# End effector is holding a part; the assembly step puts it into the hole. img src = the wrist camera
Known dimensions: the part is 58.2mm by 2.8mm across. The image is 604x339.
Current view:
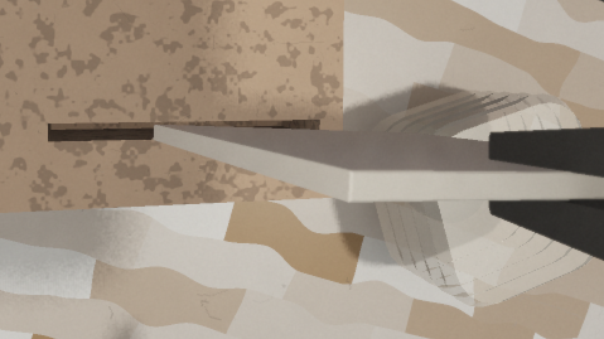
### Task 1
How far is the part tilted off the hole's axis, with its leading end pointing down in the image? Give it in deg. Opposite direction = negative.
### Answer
1
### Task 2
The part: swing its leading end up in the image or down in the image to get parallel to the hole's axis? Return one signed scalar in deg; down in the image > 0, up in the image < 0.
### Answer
-1
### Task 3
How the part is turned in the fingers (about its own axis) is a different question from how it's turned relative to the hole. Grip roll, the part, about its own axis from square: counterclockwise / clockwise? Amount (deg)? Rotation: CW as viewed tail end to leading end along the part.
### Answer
Clockwise, 3°
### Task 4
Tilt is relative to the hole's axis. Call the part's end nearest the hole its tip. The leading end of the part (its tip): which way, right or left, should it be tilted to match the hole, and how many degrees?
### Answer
Right, 7°
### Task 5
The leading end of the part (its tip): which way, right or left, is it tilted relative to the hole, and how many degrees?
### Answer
Left, 7°
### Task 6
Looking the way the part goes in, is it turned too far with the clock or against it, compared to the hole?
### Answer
With it
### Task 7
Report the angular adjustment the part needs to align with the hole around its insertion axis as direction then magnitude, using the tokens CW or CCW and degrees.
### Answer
CCW 3
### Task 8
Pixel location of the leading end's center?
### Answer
(295, 136)
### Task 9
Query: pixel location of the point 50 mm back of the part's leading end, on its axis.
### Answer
(466, 165)
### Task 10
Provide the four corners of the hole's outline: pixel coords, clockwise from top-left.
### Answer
(48, 123), (320, 119), (319, 136), (48, 141)
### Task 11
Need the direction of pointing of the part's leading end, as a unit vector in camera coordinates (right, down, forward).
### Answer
[-0.38, 0.00, 0.93]
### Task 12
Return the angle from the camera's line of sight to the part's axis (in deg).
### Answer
27°
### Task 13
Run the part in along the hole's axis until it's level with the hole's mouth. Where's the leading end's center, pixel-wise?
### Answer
(272, 129)
